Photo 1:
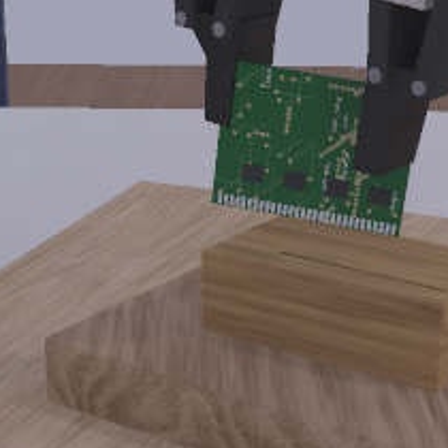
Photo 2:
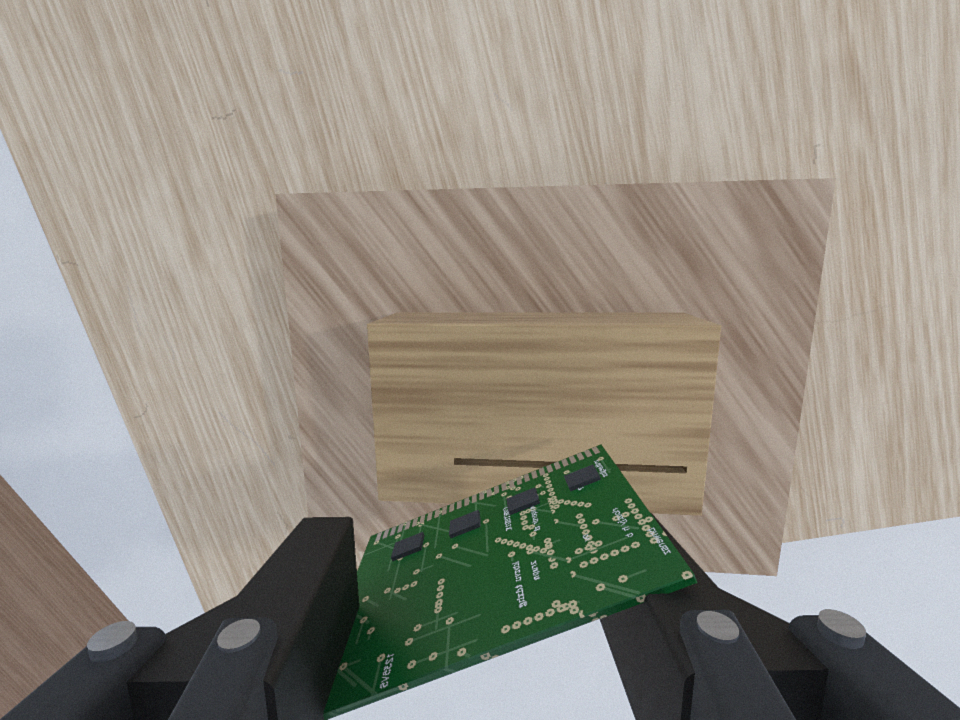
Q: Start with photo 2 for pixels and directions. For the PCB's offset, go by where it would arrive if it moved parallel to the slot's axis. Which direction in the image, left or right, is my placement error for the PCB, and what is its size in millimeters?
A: Left, 21.5 mm
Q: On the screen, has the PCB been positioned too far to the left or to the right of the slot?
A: It has been positioned too far to the left.
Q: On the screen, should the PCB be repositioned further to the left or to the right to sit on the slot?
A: It should be repositioned further to the right.
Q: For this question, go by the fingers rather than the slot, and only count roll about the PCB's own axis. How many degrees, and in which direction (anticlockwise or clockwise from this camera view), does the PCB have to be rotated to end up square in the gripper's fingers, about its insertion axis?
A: 23°, clockwise
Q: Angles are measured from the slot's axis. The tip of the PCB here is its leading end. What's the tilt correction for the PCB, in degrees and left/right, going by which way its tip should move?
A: 7° right
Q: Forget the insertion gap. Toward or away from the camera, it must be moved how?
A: Toward the camera
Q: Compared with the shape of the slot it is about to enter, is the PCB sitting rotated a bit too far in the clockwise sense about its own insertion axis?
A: No
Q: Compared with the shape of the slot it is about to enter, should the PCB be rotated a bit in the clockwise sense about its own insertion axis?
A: Yes
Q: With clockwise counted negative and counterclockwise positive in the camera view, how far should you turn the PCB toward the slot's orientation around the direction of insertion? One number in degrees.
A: -23°
